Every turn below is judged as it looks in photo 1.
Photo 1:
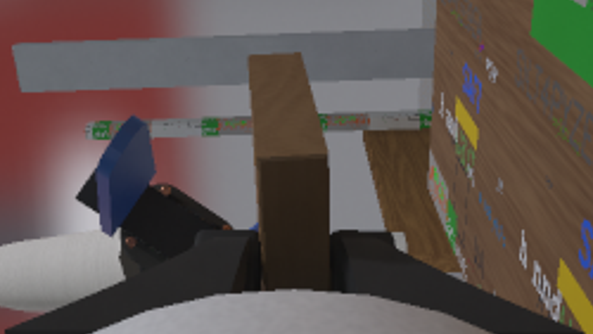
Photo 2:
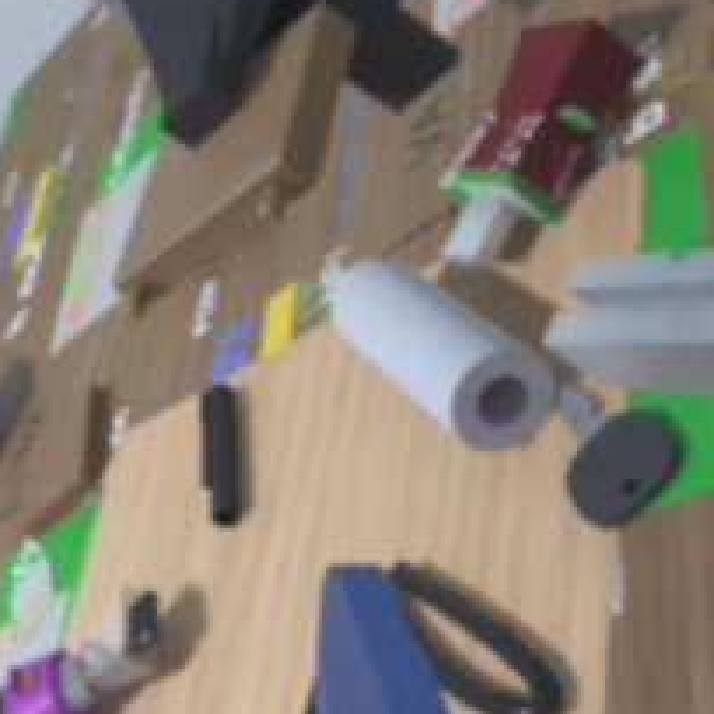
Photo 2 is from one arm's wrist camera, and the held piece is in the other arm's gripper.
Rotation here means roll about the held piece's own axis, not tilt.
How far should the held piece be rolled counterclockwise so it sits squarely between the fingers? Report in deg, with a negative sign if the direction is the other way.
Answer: -2.1

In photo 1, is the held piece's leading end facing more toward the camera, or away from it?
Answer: away

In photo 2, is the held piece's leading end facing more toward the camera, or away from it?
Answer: toward
